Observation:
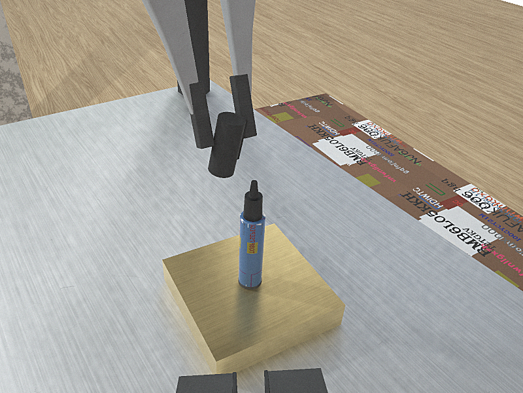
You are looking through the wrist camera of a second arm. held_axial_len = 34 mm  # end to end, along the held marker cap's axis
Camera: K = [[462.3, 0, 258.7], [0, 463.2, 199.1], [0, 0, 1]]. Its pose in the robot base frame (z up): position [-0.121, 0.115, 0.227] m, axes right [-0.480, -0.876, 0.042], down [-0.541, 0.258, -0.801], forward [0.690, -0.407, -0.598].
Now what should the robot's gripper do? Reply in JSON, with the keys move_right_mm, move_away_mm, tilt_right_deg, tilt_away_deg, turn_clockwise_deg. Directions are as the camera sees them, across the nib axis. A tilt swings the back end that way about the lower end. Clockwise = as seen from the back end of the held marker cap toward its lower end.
{"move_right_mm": 19.4, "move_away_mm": -7.1, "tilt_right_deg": -10, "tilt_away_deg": -1, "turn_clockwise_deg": 0}
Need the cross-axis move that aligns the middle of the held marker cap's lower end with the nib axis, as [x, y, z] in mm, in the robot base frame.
[-15.2, -14.0, 0.0]
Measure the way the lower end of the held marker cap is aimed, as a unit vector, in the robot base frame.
[0.07, 0.17, -0.98]
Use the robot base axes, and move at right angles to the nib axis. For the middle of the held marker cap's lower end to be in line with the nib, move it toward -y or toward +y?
-y
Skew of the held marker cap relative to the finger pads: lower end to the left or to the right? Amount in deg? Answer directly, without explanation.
Left, 9.4°
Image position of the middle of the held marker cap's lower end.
(220, 170)
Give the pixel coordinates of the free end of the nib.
(254, 181)
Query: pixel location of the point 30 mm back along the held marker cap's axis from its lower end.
(230, 125)
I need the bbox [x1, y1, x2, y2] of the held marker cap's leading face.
[207, 163, 233, 178]
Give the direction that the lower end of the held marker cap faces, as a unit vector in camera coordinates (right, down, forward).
[-0.22, 0.79, 0.57]
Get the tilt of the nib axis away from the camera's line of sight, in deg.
55.5°
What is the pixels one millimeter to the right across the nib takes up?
1.7
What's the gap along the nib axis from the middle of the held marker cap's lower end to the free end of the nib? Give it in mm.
2.4 mm
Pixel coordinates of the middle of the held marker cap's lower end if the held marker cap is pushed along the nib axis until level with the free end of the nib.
(220, 174)
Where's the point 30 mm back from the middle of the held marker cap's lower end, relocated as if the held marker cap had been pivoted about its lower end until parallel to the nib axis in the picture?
(220, 124)
